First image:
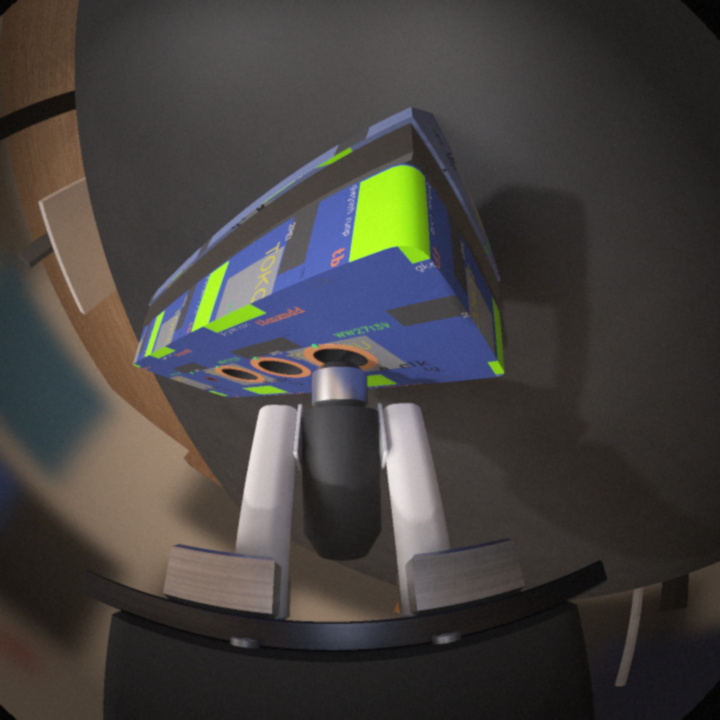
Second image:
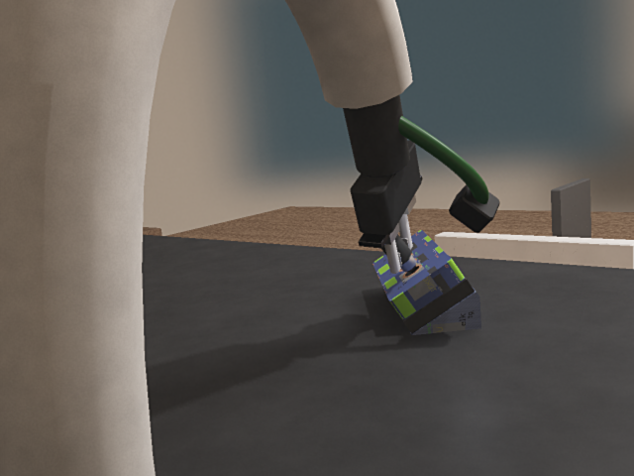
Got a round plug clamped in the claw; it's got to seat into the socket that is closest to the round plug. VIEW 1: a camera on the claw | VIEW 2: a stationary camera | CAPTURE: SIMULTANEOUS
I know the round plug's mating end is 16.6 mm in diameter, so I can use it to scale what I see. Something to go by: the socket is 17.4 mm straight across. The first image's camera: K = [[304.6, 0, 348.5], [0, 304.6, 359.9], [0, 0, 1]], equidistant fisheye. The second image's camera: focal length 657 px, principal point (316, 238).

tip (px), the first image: (339, 367)
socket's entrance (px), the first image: (340, 358)
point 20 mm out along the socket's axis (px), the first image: (332, 422)
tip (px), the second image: (411, 268)
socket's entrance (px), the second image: (412, 271)
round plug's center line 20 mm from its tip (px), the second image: (399, 253)
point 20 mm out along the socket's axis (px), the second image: (401, 255)
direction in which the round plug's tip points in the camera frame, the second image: [0.63, 0.73, 0.25]
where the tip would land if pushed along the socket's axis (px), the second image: (413, 270)
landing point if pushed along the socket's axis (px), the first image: (340, 356)
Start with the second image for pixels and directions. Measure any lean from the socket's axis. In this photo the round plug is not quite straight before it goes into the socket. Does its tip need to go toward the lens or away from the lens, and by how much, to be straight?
Toward the lens, 6°
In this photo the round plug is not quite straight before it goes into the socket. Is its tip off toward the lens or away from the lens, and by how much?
Away from the lens, 6°
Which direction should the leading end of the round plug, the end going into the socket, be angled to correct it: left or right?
left
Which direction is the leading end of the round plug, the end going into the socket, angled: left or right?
right
